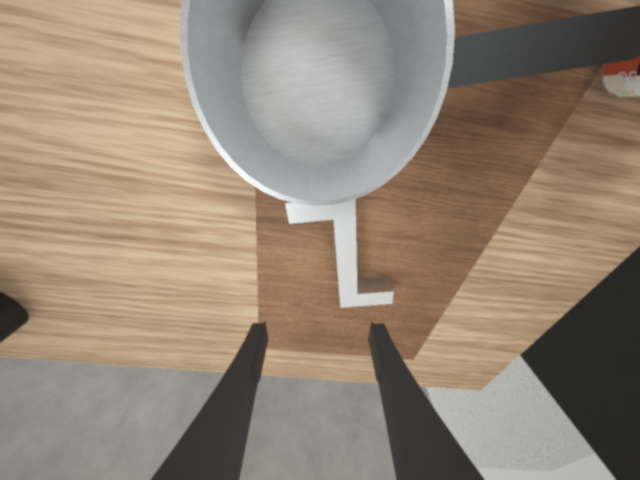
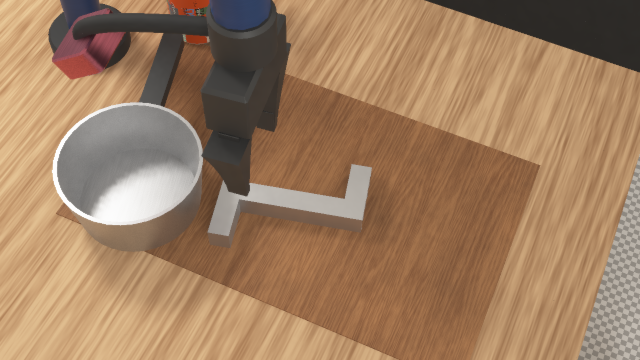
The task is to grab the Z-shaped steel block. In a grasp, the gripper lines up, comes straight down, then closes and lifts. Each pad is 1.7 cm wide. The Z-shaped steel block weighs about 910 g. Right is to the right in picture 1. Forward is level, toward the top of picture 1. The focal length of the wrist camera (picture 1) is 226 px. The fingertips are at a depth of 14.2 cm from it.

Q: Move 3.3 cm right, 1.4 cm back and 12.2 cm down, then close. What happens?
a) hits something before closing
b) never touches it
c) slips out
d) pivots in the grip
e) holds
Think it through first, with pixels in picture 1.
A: Open fingertips: (319, 242) and (377, 242)
Their height above the table: 0.5 cm
Way in: clear.
The fingers overlap it by 2.0 cm from their tips.
Width at the pads: 2.1 cm
Once gripped, the pads press on it about 5° from head-on.
Weight: about 910 g
Center of mass: (345, 254), 1.1 cm horizontally from the middle of where it's gripped
The pads can hold that.
Answer: e
